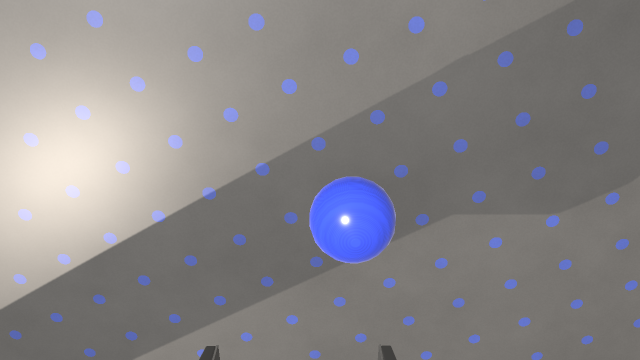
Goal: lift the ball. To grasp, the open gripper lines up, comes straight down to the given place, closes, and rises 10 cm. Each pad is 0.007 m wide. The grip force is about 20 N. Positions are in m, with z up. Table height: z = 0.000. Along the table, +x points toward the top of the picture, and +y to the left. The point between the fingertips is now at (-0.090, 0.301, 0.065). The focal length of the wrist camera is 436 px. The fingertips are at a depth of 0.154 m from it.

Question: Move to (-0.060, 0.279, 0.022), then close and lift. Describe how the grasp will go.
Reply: It's held firmly, and lifts cleanly.
